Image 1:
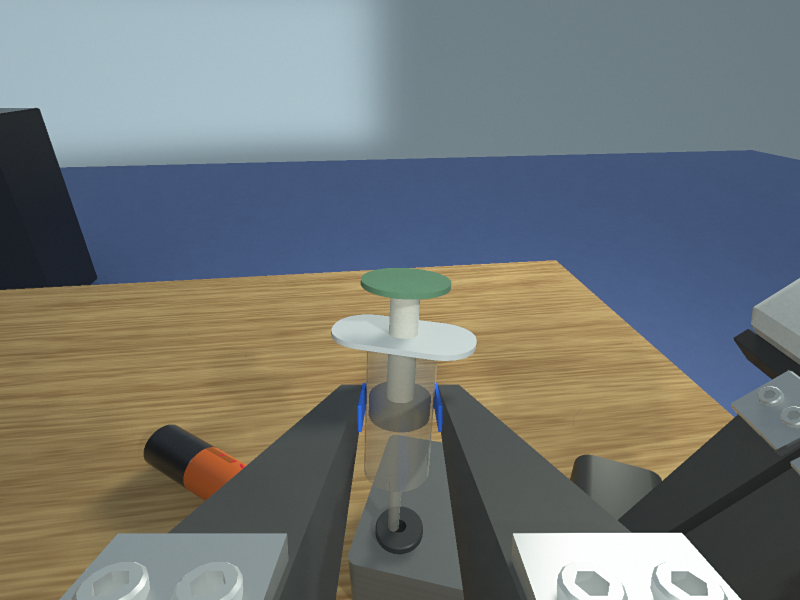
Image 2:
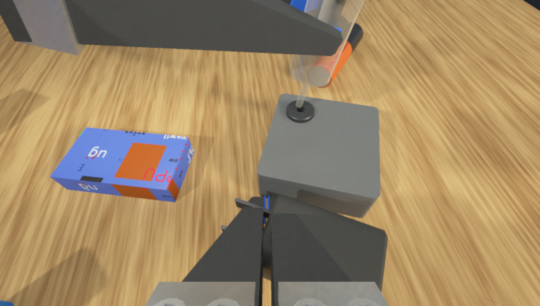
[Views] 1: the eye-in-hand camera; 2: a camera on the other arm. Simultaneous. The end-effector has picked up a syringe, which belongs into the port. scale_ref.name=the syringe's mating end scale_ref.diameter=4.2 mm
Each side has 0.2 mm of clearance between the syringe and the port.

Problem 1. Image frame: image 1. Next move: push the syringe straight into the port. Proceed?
Not yet. Swing the syringe's rear end 3° to the left and 9° toward the viewer, pivoting on its tip. Shift the syringe 1.9 mm to the right and 0.9 mm away from the viewer. Then guide it straight in.
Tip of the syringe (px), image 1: [393, 527]
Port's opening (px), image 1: [399, 526]
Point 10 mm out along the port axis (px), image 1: [399, 505]
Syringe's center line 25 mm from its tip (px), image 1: [396, 461]
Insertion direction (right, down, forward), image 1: [0.00, 0.89, 0.46]
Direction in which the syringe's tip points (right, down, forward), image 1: [-0.05, 0.95, 0.32]
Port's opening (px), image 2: [300, 109]
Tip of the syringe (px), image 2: [298, 105]
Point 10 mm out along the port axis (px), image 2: [302, 94]
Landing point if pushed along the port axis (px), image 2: [298, 106]
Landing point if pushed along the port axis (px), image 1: [393, 528]
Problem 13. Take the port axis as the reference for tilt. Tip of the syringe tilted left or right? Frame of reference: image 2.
Left
